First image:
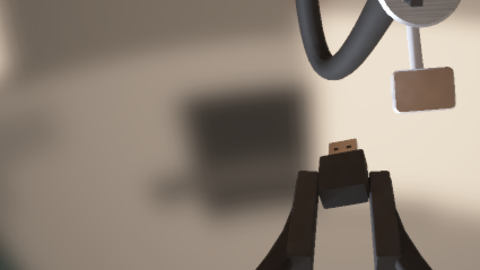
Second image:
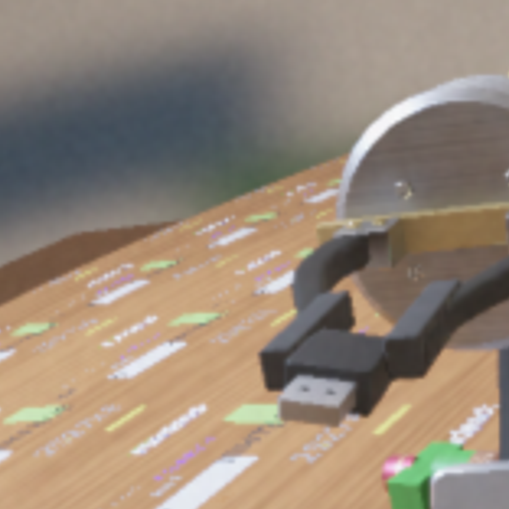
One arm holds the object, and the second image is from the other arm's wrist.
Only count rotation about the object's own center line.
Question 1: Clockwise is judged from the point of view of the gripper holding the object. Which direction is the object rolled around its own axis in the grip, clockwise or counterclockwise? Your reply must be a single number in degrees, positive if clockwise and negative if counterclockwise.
-13
